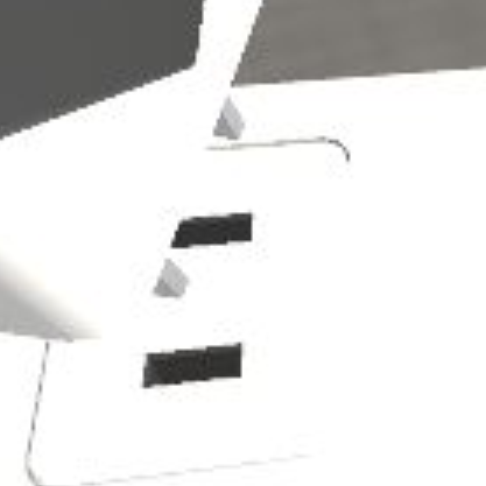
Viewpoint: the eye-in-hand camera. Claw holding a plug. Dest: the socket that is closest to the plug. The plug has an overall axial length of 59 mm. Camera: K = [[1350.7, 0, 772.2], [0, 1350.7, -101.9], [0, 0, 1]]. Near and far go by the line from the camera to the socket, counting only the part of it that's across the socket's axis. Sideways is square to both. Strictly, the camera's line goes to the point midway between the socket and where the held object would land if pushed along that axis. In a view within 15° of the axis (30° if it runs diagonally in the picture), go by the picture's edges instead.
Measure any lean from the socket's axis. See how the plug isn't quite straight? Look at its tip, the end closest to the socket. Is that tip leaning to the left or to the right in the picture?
Right
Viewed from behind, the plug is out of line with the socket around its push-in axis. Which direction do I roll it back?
Counterclockwise
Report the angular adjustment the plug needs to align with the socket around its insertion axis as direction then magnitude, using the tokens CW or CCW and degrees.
CCW 16
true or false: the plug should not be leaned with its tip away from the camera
true
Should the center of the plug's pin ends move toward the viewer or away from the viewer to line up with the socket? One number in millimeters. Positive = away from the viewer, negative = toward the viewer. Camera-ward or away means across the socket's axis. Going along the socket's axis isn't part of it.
+2.5
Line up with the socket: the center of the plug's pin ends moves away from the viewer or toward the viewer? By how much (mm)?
2.5 mm away
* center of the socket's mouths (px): (200, 295)
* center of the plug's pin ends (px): (176, 204)
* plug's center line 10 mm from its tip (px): (134, 153)
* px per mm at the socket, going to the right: 12.7
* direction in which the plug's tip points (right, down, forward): [-0.08, 0.55, 0.83]
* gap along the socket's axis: 19.1 mm
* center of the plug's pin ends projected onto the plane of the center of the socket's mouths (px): (218, 314)
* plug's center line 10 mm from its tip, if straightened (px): (149, 133)
